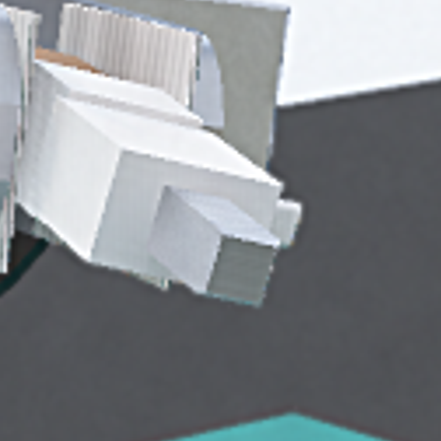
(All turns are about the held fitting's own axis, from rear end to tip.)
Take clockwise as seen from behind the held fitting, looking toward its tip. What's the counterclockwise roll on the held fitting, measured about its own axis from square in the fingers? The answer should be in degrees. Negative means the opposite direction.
7
